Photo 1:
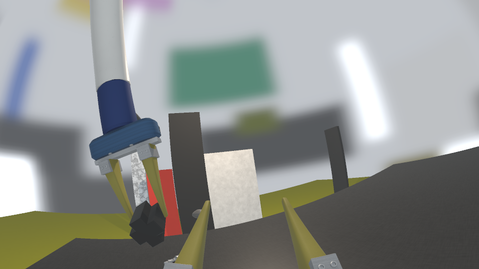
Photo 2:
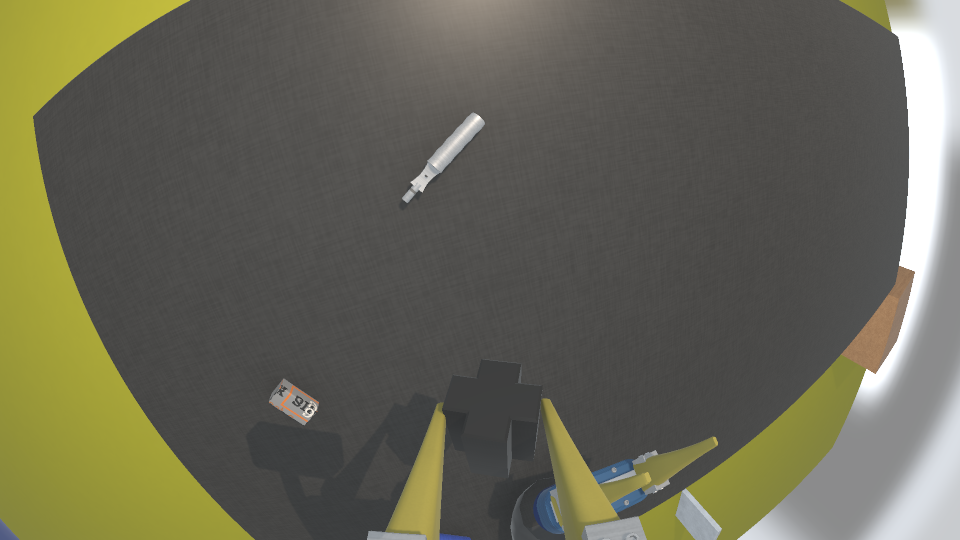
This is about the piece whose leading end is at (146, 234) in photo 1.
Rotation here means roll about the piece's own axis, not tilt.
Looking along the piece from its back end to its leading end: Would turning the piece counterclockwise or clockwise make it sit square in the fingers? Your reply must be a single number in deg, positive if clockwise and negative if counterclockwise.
-13.5

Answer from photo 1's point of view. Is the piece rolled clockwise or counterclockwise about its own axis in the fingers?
Counterclockwise

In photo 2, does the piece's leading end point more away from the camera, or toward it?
Away

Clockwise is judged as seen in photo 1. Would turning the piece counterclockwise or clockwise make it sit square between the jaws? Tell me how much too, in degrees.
Clockwise, 13.5°

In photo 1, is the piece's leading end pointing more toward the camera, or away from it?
Toward
